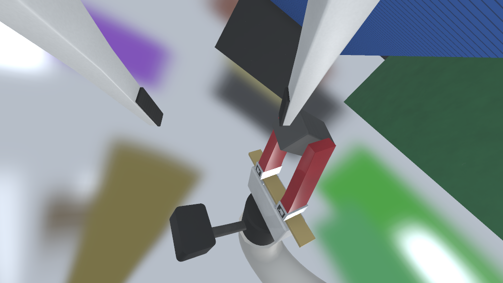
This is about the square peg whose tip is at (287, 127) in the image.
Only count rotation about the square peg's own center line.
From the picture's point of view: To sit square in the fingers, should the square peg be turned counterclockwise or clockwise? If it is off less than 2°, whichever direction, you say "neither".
Counterclockwise

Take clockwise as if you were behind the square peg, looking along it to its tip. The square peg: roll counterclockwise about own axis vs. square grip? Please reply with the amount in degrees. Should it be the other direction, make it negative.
15.1

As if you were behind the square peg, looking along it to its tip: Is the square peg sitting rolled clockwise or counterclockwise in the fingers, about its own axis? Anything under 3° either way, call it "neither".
Counterclockwise
